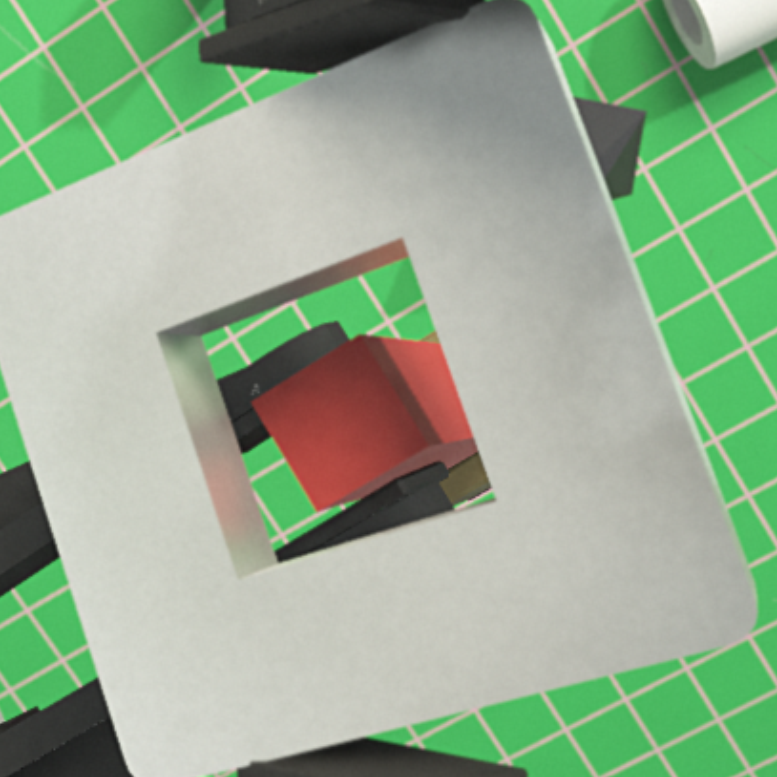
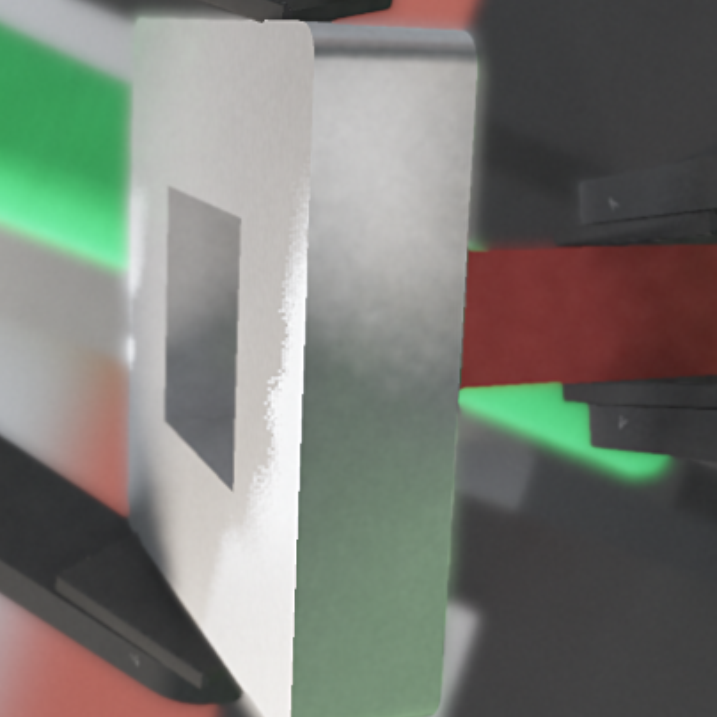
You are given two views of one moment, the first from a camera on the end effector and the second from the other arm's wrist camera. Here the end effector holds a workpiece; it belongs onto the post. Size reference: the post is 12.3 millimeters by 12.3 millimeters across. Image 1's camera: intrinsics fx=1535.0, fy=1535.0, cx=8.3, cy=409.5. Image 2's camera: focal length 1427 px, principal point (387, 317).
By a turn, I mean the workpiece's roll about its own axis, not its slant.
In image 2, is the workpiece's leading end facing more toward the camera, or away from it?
away

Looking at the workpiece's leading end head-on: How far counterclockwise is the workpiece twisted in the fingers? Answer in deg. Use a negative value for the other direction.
-16.1

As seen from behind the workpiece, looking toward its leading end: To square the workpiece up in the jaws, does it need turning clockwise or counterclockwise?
clockwise
